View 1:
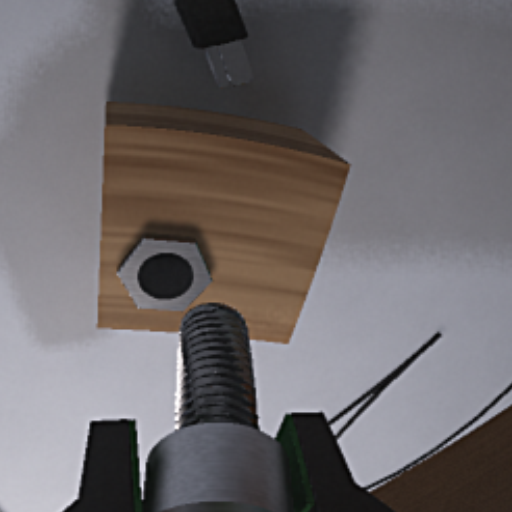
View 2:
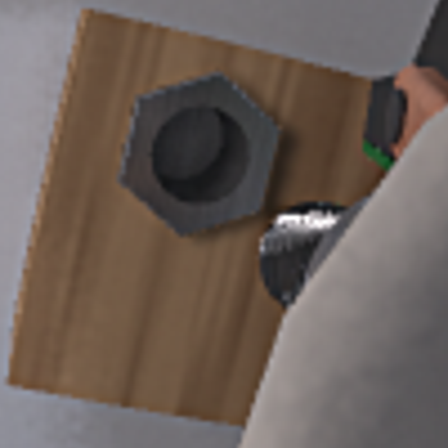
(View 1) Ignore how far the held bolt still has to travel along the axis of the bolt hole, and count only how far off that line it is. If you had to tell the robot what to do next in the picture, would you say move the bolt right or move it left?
I'd say move it left.
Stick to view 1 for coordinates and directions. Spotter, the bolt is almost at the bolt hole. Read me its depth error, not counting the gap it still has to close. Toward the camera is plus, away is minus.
+9 mm
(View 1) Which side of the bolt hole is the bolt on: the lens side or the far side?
the lens side
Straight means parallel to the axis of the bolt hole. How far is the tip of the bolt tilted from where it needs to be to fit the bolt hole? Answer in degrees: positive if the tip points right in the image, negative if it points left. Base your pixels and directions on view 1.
+6.8°
